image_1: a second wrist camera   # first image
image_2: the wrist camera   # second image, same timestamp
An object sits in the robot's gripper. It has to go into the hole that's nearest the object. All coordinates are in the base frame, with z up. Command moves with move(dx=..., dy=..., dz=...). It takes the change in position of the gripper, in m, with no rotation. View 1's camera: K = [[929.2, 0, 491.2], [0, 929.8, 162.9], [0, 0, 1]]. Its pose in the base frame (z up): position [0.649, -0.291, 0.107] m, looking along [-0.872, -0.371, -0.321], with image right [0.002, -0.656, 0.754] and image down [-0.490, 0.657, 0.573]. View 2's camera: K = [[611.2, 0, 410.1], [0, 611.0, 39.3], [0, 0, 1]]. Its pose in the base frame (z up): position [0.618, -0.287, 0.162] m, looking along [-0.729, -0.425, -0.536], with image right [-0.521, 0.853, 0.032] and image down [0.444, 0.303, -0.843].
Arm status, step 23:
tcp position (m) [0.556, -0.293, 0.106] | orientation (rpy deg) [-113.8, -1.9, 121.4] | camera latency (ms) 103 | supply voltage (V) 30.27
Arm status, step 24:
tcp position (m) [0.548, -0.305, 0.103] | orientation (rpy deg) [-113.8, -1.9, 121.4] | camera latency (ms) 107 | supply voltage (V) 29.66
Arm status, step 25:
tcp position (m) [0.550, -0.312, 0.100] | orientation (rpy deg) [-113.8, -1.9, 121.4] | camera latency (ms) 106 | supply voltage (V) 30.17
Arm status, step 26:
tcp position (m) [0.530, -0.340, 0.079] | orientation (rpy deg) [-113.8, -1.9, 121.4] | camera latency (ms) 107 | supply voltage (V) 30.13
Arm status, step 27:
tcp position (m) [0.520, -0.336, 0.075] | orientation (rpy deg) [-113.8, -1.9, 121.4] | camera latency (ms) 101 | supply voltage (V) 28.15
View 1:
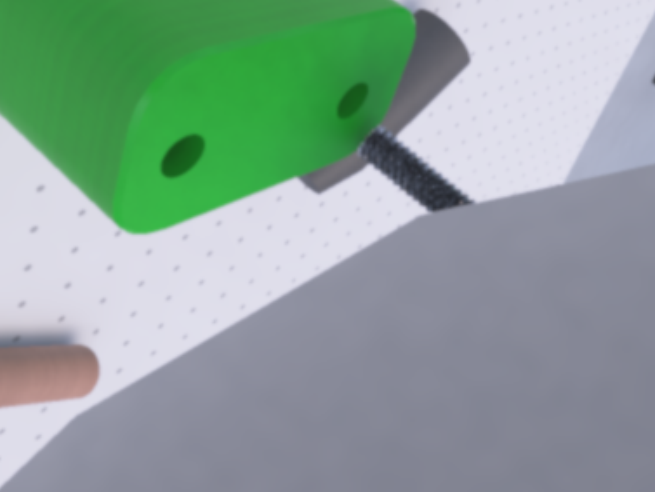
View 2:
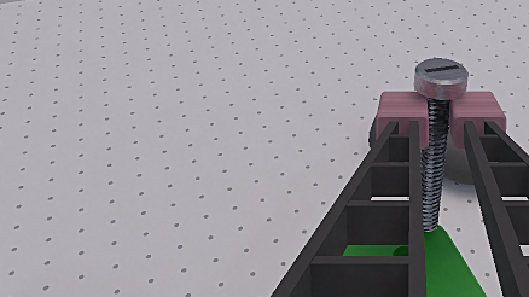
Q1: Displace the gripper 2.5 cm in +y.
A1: move(dx=0.000, dy=0.025, dz=0.000)

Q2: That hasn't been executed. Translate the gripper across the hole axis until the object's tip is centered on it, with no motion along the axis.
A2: move(dx=0.009, dy=0.000, dz=0.000)

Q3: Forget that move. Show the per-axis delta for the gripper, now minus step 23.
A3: [-0.036, -0.043, -0.031]
